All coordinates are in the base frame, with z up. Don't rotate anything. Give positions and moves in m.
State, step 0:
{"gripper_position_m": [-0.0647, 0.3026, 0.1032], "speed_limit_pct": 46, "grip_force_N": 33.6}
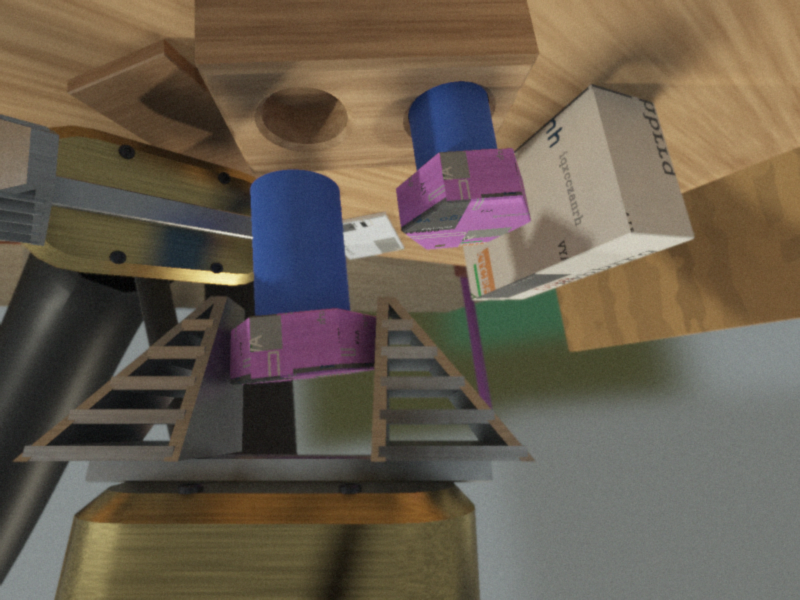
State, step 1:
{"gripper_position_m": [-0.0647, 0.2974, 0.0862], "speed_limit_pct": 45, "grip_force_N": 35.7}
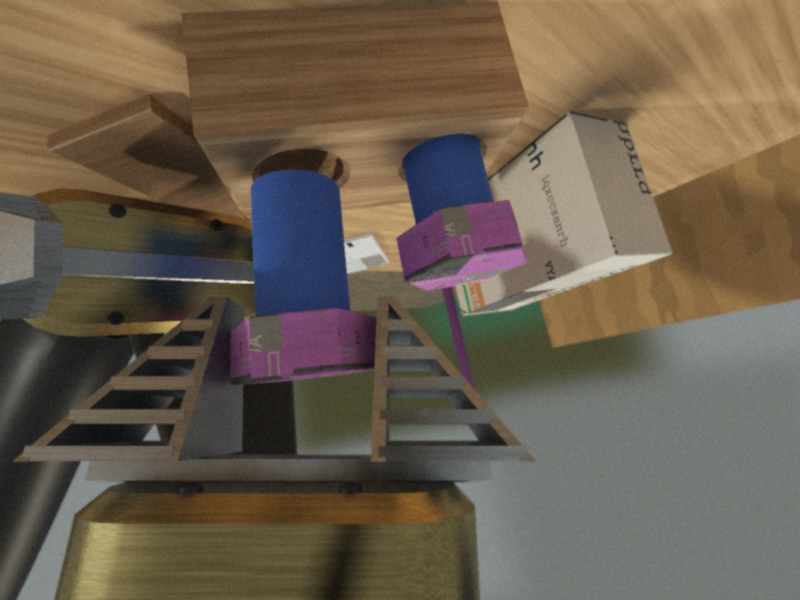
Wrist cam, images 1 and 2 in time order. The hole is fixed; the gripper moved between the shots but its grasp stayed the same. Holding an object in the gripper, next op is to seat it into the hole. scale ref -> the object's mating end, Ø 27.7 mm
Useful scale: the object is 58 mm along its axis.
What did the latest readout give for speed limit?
45%

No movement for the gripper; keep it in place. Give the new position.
[-0.0647, 0.2974, 0.0862]
